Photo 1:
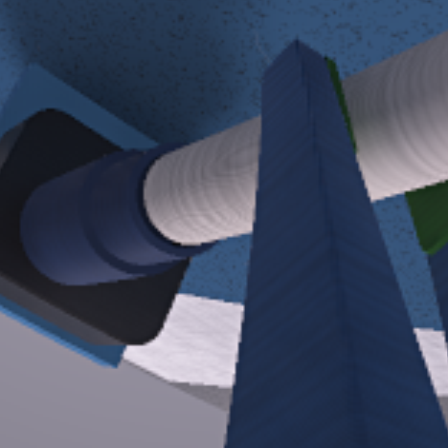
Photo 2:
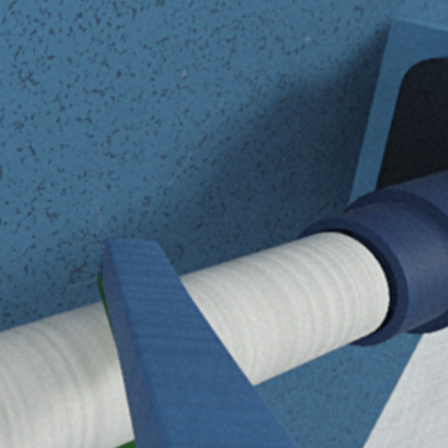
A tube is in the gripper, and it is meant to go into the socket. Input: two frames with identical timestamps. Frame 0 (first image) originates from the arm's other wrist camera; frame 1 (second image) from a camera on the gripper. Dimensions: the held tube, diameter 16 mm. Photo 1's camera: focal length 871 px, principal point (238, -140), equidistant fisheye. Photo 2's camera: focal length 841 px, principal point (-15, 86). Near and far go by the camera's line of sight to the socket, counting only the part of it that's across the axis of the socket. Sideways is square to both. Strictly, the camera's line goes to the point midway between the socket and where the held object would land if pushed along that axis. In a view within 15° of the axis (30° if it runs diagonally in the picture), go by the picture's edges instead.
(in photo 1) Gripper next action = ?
It's lined up and straight, so push it straight in.
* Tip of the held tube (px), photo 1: (187, 197)
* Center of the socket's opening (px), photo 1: (181, 199)
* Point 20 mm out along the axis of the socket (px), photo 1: (247, 177)
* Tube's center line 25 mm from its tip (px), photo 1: (275, 168)
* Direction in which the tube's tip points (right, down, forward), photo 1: [-0.54, 0.47, 0.70]
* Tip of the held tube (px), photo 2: (338, 284)
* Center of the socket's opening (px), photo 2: (345, 281)
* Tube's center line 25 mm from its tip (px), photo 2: (231, 324)
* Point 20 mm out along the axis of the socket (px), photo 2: (263, 312)
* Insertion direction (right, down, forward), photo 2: [0.82, -0.09, 0.57]
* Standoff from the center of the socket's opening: 2.0 mm
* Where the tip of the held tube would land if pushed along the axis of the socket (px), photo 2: (345, 281)
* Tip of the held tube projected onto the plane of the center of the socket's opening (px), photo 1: (181, 199)

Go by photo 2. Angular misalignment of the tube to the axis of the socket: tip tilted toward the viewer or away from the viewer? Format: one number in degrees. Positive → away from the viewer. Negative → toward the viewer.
0
